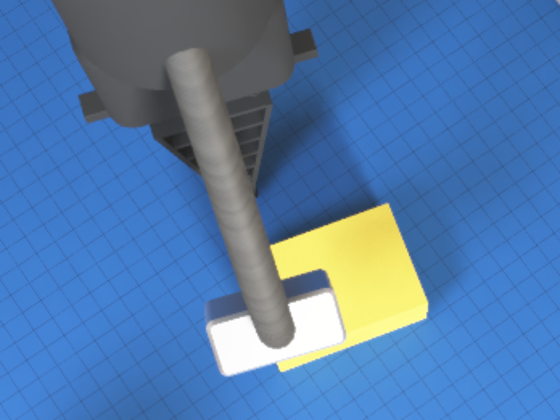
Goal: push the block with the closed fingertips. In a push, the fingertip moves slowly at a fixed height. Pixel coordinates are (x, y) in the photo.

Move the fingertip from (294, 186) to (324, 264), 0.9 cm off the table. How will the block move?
It slides along with almost no turn.
